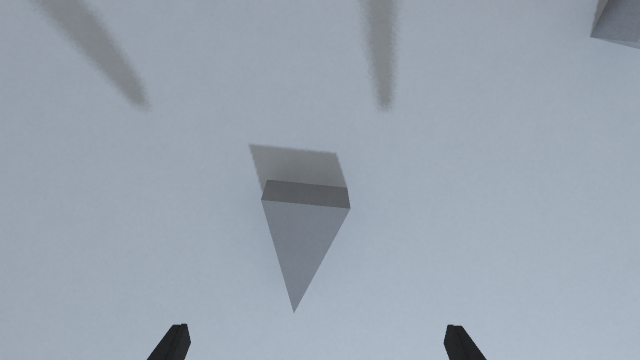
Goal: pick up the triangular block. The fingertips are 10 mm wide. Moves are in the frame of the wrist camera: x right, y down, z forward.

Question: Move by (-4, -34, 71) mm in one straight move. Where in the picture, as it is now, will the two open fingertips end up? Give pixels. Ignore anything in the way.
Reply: (229, 218) and (394, 218)

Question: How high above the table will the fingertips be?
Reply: -7 mm

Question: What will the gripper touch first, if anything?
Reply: The table

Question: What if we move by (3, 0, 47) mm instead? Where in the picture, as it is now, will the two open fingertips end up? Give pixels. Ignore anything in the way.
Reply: (230, 291) and (417, 292)

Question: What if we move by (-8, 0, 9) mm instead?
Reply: (177, 322) and (415, 322)

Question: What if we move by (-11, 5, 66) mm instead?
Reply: (212, 290) and (382, 290)

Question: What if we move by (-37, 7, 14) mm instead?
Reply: (110, 335) and (342, 336)

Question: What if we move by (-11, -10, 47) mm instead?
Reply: (201, 271) and (388, 272)

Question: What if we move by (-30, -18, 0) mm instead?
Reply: (106, 282) and (362, 283)

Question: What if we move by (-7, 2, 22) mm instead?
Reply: (190, 315) and (409, 315)
